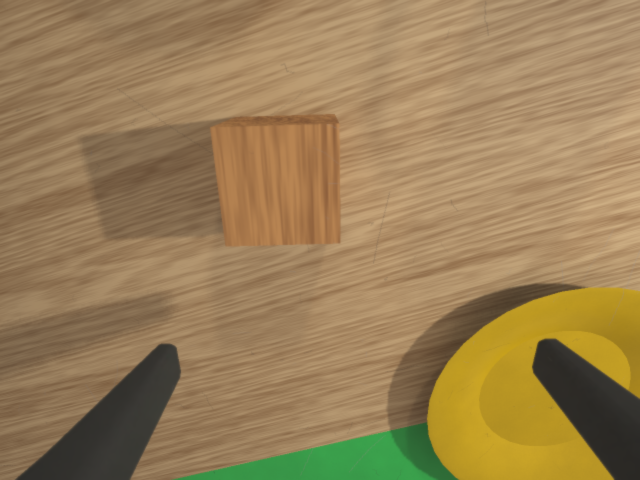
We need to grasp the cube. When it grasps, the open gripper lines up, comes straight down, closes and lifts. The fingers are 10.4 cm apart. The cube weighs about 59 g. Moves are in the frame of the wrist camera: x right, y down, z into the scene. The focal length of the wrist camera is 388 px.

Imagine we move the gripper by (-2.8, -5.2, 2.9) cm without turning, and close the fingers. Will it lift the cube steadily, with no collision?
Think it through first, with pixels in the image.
Open fingertips: (131, 194) and (414, 190)
Their height above the table: 5.0 cm
Way in: clear.
Between the pads: nothing. They close 0.4 cm short of it.
Answer: No.

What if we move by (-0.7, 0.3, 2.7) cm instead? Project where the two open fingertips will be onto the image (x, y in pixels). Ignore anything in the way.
(185, 344) and (472, 340)

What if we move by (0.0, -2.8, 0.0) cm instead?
(178, 265) and (534, 260)

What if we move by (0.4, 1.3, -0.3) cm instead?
(188, 410) and (555, 405)

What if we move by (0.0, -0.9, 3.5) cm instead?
(211, 308) and (484, 304)

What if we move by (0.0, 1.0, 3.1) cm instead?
(208, 360) and (489, 356)

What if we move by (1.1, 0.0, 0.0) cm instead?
(218, 359) and (573, 354)

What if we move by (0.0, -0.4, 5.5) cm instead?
(225, 311) and (464, 307)
